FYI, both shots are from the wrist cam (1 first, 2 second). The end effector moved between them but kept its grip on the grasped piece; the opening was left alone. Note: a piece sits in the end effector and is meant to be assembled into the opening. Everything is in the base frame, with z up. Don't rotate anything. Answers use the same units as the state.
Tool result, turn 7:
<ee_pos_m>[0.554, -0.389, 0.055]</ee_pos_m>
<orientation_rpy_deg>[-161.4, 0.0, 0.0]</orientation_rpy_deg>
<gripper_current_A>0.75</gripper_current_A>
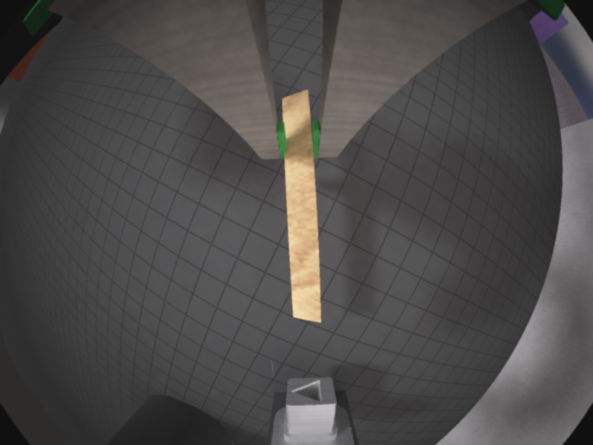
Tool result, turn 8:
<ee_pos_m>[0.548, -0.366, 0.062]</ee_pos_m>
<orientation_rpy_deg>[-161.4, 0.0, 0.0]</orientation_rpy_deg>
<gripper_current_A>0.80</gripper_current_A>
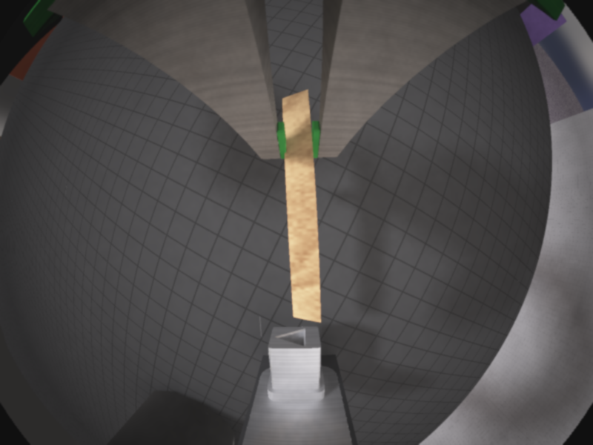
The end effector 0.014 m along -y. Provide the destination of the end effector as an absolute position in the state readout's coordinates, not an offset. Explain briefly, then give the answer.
Now at [0.548, -0.366, 0.062]
Move by [0.000, -0.014, 0.000]
x: 0.548 + 0.000 = 0.548
y: -0.366 - 0.014 = -0.380
z: 0.062 + 0.000 = 0.062
So: [0.548, -0.380, 0.062]
